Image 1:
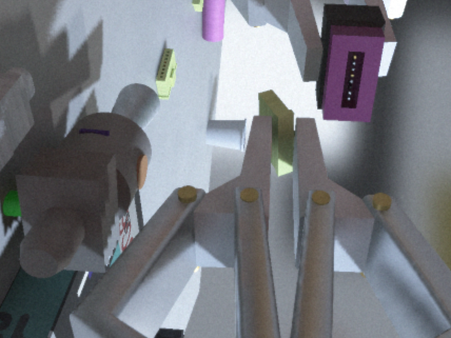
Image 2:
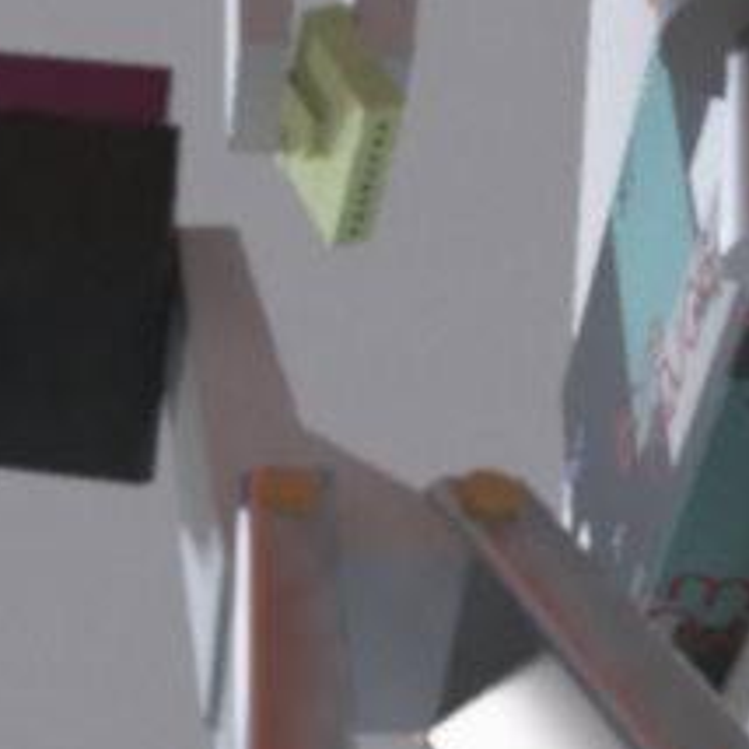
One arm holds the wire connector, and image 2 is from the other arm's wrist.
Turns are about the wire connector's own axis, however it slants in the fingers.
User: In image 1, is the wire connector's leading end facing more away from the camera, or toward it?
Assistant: Away
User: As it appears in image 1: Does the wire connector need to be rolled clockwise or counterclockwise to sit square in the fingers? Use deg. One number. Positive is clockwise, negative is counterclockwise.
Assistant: 3
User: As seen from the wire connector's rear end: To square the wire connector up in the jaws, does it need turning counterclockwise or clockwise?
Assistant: Clockwise
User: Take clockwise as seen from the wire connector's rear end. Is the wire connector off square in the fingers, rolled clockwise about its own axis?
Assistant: No
